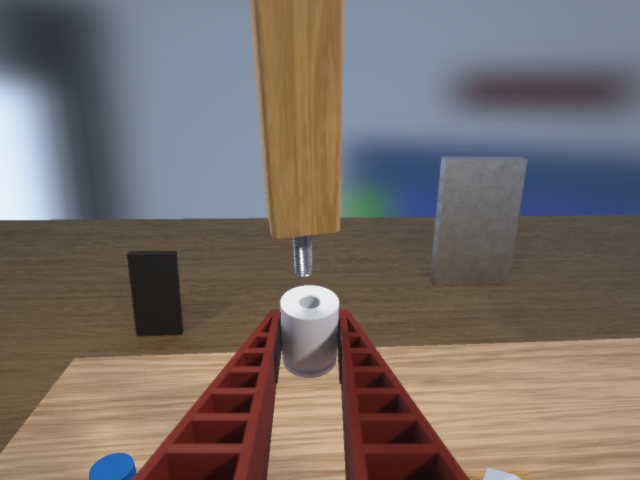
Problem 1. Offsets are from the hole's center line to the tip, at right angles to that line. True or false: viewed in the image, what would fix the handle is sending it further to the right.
True

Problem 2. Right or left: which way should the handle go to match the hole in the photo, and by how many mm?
Right, 2.1 mm

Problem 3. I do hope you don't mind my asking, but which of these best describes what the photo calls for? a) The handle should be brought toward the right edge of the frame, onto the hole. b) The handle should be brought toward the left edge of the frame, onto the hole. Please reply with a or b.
a

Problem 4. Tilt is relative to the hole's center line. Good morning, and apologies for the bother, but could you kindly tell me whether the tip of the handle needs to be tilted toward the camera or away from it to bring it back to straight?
Toward

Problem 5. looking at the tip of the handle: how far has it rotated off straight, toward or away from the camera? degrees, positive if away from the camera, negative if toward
+6.3°
